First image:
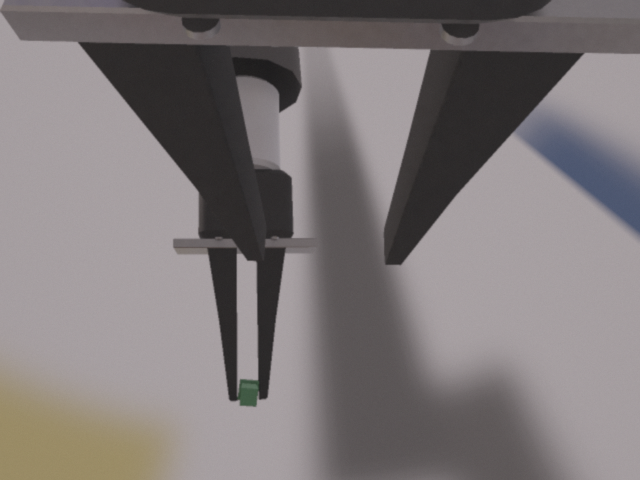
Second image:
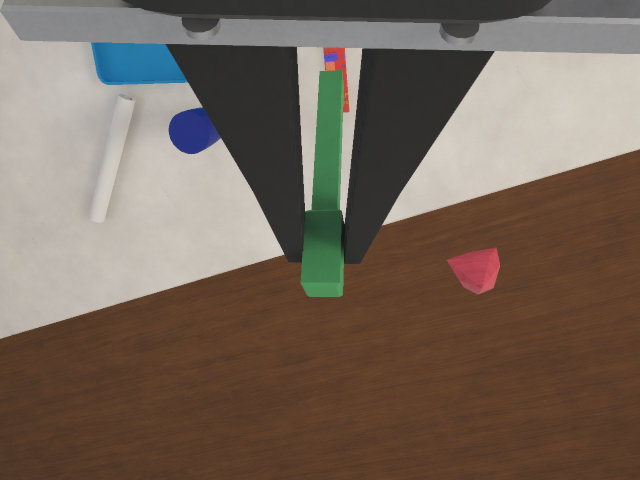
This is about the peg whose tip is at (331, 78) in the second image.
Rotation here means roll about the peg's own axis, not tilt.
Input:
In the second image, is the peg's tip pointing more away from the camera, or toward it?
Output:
Away
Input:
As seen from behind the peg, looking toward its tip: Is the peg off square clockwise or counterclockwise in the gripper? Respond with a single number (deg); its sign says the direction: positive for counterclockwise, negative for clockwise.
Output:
+7
